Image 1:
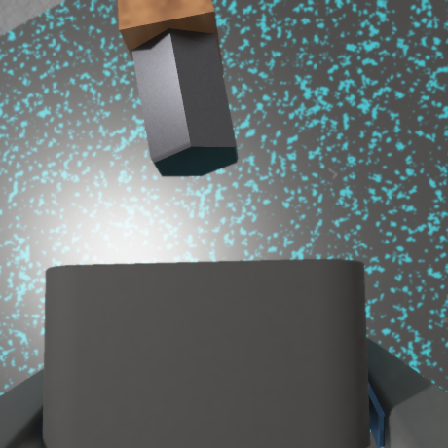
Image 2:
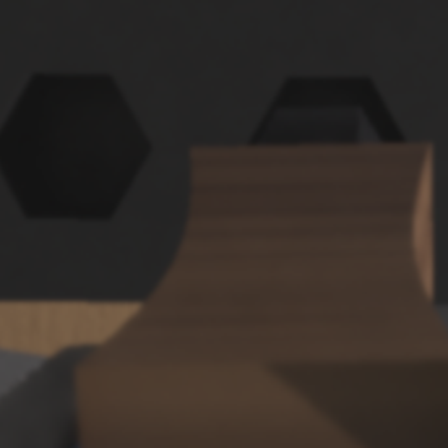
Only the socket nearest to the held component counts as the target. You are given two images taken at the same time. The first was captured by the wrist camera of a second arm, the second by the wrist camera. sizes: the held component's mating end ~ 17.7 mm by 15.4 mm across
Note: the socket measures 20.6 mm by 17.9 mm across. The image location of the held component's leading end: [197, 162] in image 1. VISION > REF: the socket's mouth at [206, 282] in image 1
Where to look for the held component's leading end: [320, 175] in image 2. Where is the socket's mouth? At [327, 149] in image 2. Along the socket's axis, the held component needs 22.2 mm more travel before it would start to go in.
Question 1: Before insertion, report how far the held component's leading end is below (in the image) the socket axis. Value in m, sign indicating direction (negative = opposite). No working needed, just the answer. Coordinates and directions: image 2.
0.002
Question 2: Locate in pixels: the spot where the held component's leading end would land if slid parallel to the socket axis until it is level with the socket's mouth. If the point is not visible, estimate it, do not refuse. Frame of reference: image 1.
[197, 282]
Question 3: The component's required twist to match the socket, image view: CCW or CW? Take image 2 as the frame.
CW
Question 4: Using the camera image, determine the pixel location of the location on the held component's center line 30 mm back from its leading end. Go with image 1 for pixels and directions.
[169, 13]
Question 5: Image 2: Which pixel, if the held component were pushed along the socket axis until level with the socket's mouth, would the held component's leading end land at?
[322, 163]
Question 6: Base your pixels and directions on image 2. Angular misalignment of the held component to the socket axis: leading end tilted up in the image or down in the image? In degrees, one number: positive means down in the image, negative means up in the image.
-10.0
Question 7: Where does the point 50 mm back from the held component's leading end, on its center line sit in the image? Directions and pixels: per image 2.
[298, 333]
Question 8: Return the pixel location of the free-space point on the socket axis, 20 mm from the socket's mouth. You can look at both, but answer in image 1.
[205, 173]
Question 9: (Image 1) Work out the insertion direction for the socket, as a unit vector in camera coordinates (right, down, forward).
[0.02, 1.00, -0.09]
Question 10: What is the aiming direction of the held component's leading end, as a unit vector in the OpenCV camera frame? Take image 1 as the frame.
[0.19, 0.98, -0.12]
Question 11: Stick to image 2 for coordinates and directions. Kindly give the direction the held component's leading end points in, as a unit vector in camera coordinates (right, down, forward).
[0.00, -0.23, 0.97]
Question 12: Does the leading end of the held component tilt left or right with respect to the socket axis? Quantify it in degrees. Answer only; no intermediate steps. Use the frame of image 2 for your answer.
right, 1.2 deg
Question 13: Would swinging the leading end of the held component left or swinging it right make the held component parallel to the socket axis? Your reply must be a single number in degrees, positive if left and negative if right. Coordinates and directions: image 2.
1.2
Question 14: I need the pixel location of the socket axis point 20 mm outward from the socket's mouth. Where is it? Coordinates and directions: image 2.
[326, 159]
